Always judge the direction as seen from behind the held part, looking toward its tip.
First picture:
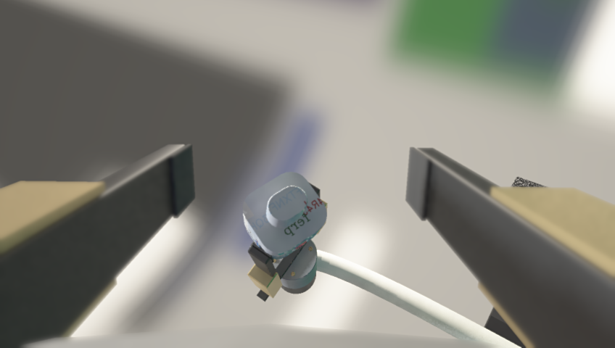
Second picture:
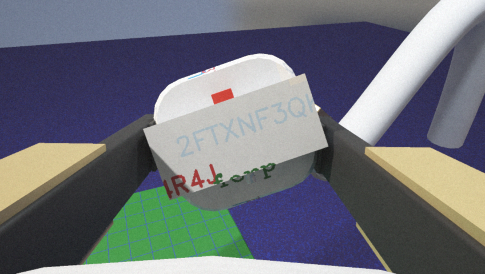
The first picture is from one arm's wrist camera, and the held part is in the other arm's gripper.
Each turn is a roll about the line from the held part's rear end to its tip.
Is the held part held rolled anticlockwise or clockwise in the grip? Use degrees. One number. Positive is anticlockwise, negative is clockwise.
20
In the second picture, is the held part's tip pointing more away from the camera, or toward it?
away
